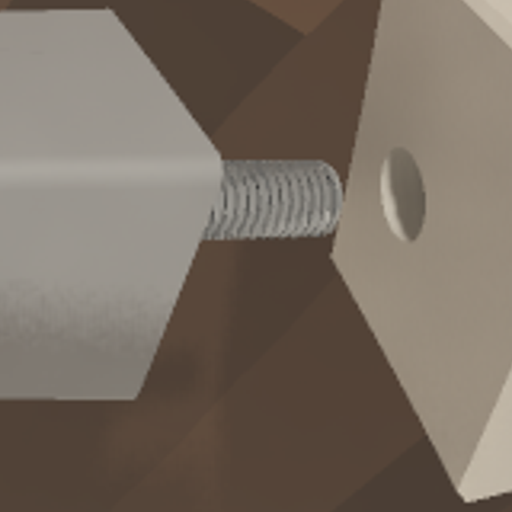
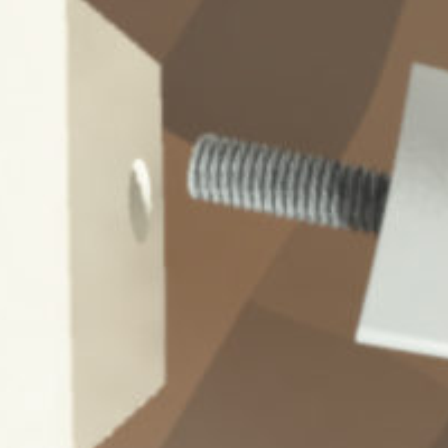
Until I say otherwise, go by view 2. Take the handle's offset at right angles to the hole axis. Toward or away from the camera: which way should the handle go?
Toward the camera
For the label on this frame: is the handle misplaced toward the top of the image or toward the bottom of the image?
Top
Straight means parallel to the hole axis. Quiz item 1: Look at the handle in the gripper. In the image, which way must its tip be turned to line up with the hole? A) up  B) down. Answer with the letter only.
B
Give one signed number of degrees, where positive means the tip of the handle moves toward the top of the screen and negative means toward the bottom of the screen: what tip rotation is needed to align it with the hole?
-13
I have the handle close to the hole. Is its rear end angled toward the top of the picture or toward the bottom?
Bottom
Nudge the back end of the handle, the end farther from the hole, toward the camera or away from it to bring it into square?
Away from it
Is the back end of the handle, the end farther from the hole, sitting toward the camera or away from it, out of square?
Toward the camera
